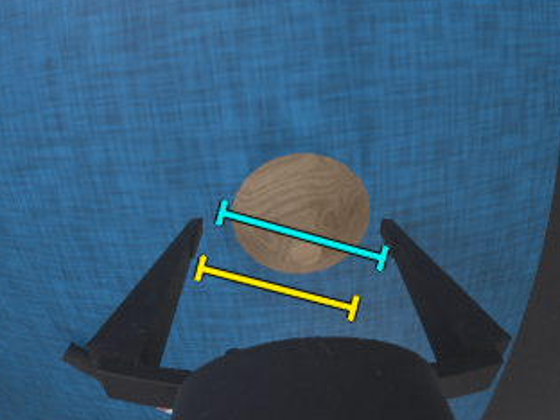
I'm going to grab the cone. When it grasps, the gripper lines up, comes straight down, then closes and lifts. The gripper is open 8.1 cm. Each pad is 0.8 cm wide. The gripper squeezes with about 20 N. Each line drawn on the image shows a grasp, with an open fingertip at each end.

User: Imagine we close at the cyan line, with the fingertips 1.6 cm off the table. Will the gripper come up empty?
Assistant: Yes
